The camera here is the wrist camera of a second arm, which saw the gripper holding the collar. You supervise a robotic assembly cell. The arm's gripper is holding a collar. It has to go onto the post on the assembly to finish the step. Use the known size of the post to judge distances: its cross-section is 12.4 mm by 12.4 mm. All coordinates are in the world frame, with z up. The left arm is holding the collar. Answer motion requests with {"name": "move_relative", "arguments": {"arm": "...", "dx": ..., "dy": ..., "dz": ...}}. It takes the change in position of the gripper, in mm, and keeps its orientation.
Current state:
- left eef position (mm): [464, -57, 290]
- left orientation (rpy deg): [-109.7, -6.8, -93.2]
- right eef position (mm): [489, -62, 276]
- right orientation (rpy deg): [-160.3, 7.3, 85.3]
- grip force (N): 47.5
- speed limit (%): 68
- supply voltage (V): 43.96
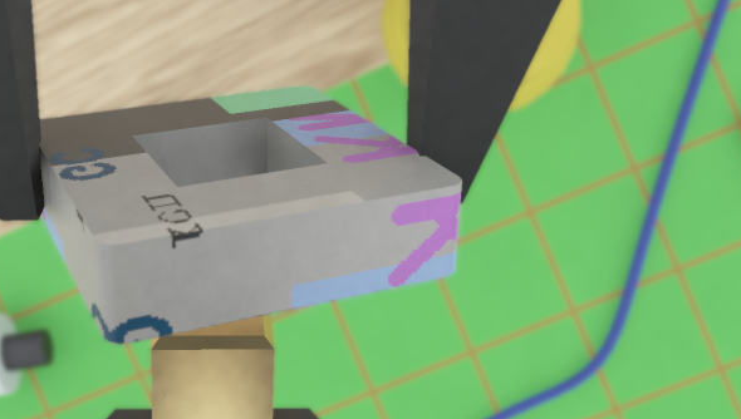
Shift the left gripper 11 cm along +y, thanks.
{"name": "move_relative", "arguments": {"arm": "left", "dx": 0, "dy": 110, "dz": 0}}
